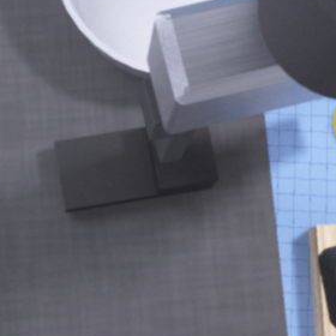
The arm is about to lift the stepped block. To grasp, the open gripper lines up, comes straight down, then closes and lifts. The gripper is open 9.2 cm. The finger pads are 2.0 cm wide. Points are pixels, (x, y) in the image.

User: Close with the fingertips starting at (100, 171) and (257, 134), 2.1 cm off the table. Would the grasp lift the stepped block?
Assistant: Yes
